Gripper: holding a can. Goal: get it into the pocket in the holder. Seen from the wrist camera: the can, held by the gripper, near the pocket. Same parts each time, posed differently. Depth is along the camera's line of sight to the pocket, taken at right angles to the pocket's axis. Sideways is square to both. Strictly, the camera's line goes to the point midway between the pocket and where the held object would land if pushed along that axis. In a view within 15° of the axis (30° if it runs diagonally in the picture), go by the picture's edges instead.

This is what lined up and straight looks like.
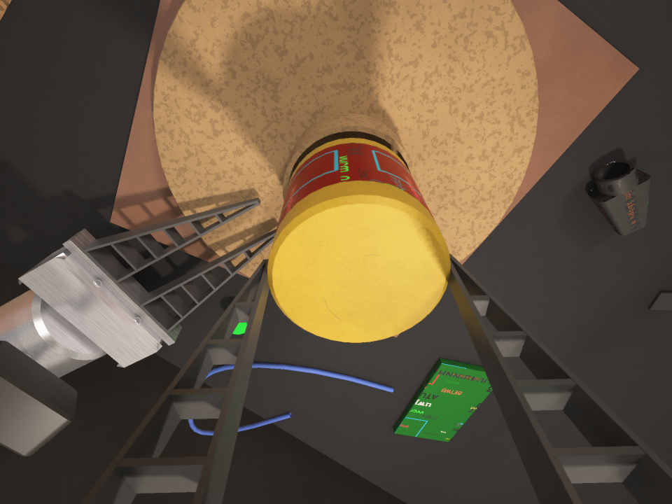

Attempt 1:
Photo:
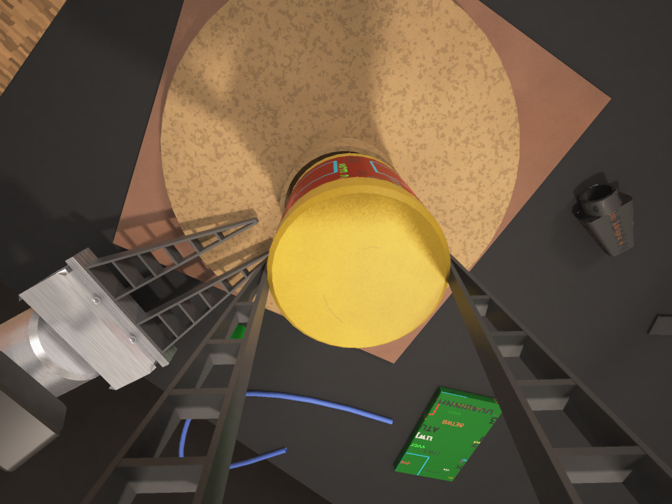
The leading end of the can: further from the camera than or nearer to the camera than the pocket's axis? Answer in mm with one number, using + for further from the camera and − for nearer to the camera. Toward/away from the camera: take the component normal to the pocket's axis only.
-1.6

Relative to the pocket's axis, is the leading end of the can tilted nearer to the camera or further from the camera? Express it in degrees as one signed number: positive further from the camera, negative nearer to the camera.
2

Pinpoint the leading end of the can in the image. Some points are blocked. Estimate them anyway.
(349, 215)

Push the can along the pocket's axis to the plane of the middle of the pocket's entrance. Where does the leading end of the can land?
(348, 208)

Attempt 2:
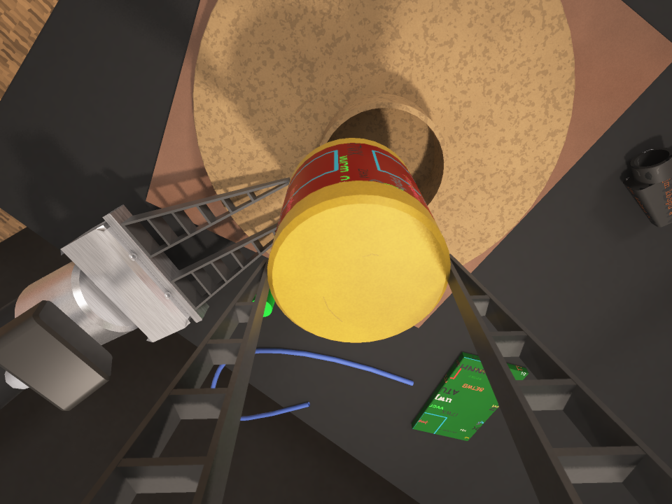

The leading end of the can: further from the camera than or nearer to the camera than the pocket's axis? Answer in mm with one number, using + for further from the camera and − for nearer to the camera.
7.4

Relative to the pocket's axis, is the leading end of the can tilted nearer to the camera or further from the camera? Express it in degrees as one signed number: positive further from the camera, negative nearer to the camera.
-1

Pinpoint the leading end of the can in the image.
(350, 200)

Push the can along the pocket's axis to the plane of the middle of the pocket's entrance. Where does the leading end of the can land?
(351, 188)

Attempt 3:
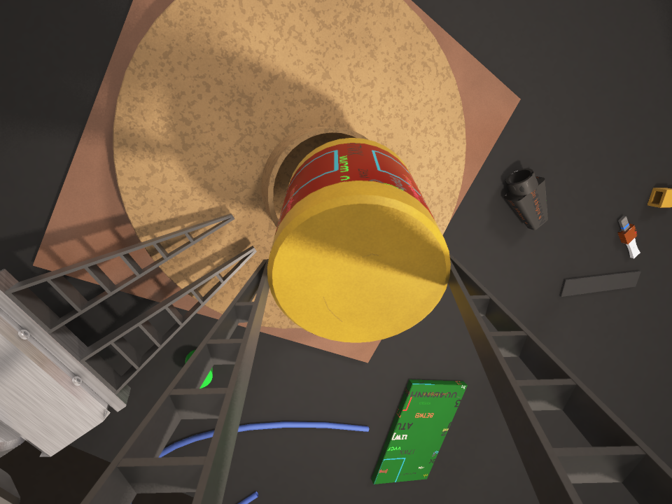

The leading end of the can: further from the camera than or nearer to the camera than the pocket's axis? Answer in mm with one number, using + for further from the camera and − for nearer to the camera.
3.5

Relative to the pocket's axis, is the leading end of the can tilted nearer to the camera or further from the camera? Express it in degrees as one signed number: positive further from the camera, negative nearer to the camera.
8

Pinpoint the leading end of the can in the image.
(350, 200)

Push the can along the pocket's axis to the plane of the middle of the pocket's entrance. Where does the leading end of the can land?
(340, 194)

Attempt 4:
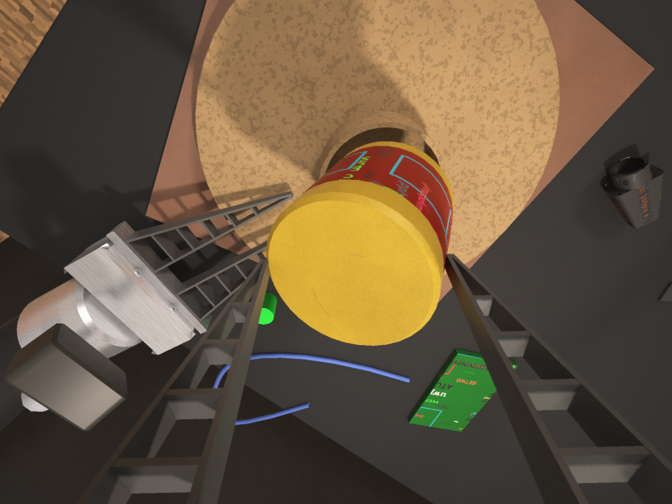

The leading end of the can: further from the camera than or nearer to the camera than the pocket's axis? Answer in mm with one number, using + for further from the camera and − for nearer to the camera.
-0.2

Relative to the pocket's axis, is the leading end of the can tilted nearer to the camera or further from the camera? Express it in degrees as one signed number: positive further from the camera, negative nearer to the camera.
8

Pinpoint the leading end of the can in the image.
(387, 205)

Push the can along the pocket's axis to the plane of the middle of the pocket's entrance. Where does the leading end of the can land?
(382, 187)

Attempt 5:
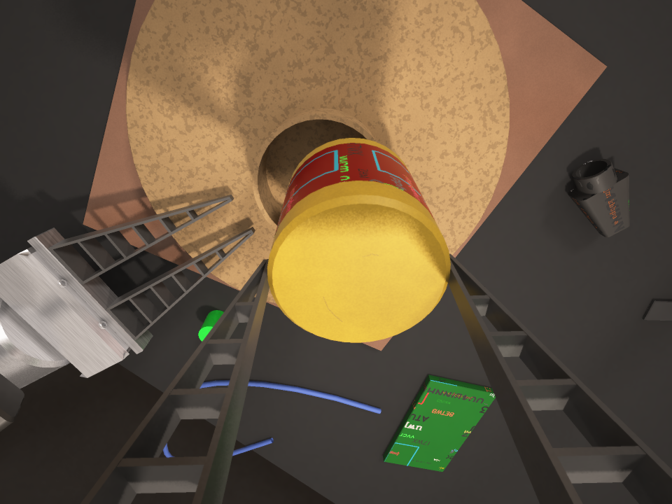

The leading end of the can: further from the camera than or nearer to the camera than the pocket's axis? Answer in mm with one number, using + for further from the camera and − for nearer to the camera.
6.1

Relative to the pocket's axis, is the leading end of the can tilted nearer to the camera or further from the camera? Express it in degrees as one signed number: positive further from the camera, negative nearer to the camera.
-6

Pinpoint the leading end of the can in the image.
(350, 200)

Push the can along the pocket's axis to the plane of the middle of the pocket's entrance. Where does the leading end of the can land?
(350, 197)

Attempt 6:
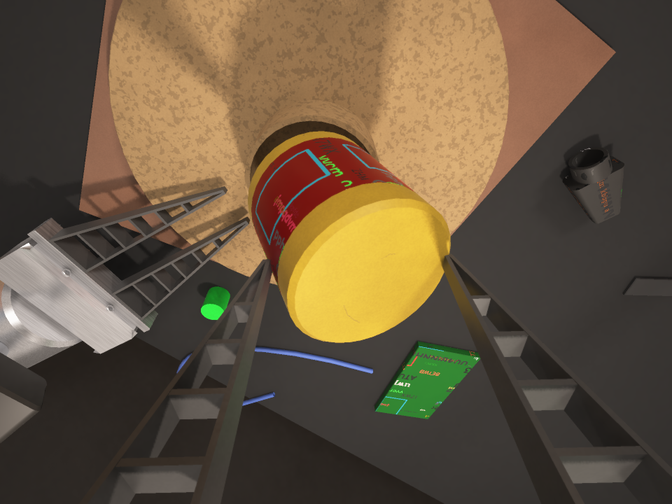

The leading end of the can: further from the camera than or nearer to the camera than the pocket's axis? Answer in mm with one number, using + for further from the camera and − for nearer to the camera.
-0.2

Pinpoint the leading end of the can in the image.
(312, 195)

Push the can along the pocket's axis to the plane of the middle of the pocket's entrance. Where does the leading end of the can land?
(313, 185)

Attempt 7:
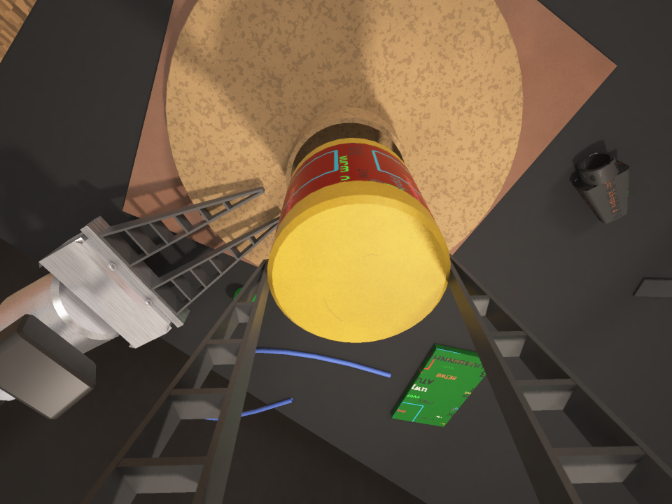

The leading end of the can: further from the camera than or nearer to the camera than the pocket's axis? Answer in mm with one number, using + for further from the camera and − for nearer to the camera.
-0.1

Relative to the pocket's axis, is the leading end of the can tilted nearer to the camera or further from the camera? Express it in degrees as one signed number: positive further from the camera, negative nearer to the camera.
0

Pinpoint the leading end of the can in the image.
(350, 200)

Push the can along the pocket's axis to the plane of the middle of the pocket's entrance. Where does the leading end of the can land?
(348, 182)
